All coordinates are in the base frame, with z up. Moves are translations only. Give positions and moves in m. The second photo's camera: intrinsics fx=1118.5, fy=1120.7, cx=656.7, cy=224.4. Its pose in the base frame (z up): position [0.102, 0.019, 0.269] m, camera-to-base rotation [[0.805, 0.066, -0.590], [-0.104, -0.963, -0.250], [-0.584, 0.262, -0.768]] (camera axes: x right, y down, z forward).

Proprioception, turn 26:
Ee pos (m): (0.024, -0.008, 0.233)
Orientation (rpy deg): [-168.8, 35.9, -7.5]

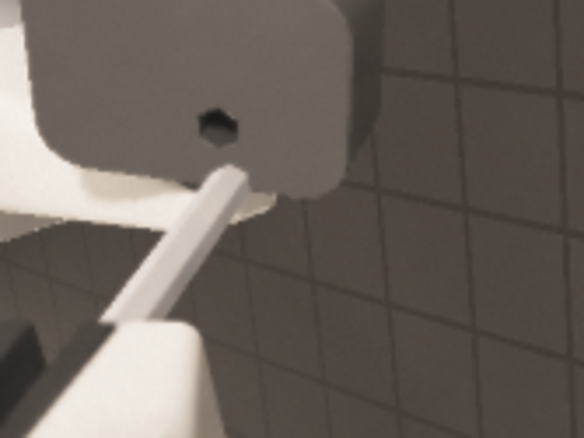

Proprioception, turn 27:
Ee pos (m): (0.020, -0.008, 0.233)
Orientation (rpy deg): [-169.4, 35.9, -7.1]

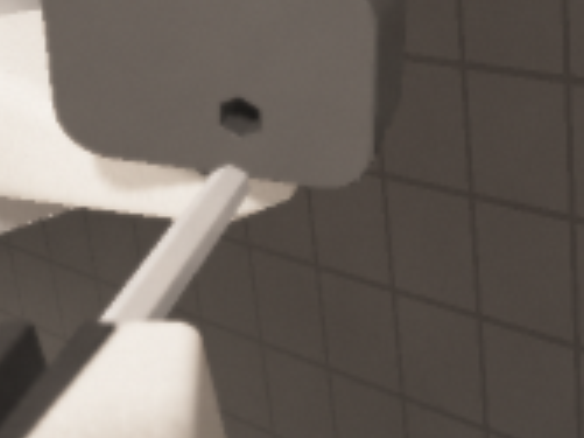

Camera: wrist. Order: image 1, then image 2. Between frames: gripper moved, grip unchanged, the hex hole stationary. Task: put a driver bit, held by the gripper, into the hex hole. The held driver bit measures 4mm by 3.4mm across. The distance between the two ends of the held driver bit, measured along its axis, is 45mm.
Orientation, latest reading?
[-169.4, 35.9, -7.1]

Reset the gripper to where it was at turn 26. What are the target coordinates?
(0.024, -0.008, 0.233)
